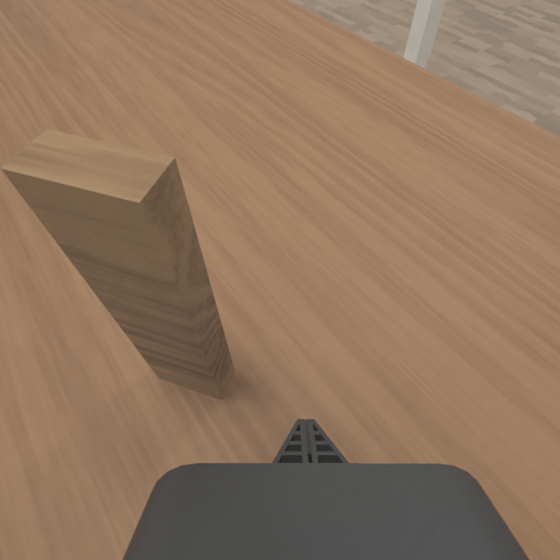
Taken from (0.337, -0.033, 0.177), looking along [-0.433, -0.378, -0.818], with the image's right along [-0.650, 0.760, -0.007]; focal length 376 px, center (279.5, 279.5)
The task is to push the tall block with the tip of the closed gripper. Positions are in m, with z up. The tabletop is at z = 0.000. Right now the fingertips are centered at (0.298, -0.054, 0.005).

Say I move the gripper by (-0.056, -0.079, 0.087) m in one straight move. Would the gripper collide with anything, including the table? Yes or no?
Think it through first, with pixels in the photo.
Path of the gripper's tip: (305, 424) to (246, 122)
Height above the table: 0.005 m to 0.091 m
After 0.051 m, the body of the gripper hits the tall block at (182, 302).
Answer: Yes
